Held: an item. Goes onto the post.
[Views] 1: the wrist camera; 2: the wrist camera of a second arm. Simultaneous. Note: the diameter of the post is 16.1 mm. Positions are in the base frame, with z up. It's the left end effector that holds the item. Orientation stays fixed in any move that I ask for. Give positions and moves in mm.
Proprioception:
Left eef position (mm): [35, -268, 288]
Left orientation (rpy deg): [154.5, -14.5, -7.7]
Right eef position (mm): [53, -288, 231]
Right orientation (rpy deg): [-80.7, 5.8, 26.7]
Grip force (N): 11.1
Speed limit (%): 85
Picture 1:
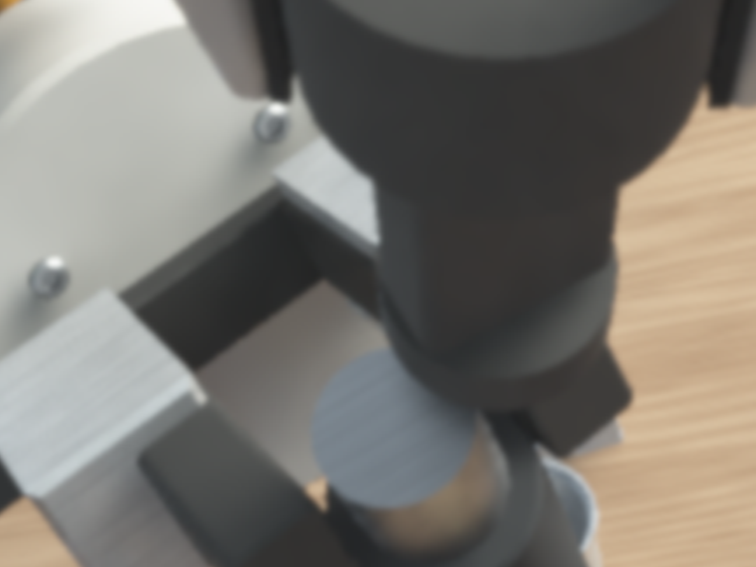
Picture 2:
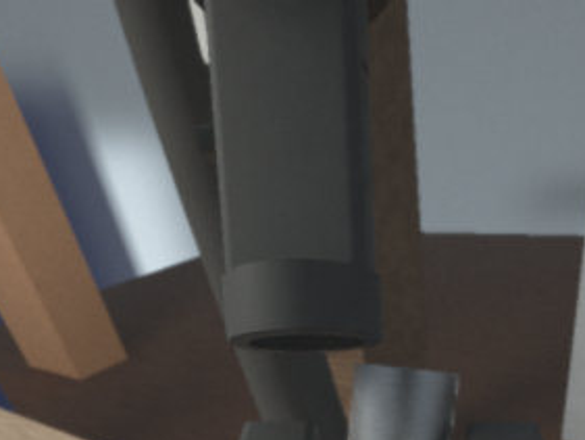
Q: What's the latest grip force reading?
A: 11.1 N
